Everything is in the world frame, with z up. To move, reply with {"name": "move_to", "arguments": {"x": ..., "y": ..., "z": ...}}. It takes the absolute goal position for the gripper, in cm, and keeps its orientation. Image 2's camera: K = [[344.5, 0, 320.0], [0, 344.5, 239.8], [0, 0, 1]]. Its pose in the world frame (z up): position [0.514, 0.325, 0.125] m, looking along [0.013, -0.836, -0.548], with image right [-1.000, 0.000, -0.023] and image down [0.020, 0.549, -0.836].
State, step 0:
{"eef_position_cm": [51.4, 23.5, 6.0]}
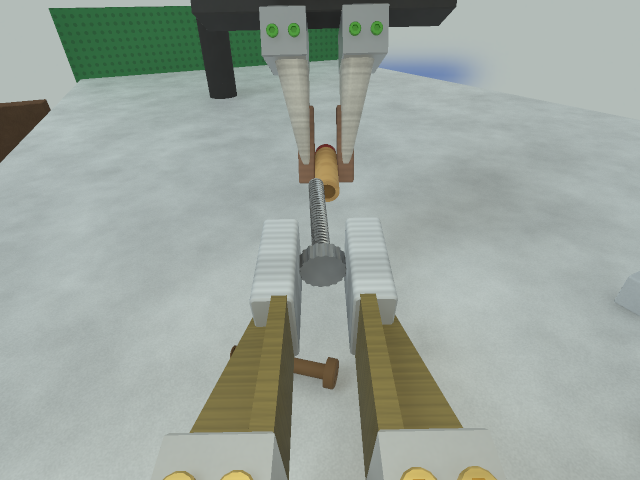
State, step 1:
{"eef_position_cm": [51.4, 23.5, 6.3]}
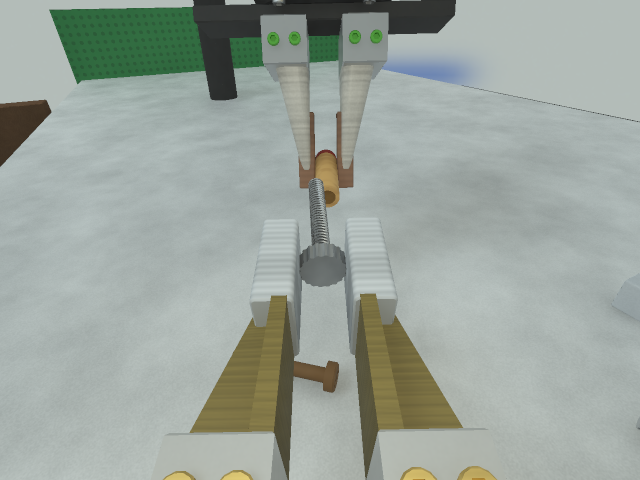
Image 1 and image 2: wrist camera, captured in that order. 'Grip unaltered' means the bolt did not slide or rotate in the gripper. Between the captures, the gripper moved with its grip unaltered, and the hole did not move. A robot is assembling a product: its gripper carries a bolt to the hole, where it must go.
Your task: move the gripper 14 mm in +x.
{"name": "move_to", "arguments": {"x": 52.8, "y": 23.5, "z": 6.3}}

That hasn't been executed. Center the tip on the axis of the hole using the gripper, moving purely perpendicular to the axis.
{"name": "move_to", "arguments": {"x": 51.0, "y": 23.4, "z": 5.6}}
